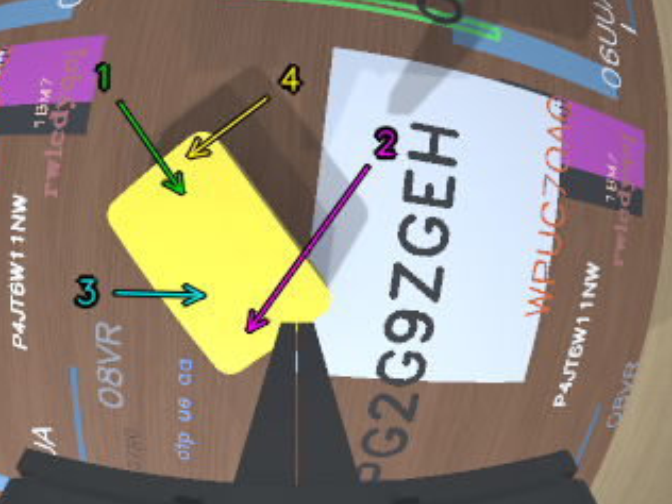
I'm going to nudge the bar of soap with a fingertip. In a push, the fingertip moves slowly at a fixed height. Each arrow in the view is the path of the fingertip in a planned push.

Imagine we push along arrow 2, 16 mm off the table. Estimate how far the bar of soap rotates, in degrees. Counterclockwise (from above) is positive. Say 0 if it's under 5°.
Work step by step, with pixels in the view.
The push goes from [367, 166] to [249, 330].
In the view, it goes mostly down.
The center of mass is at [219, 253].
The push's line passes right of the center of mass.
Pushing down, right of the center of mass, turns it clockwise.
Answer: -41
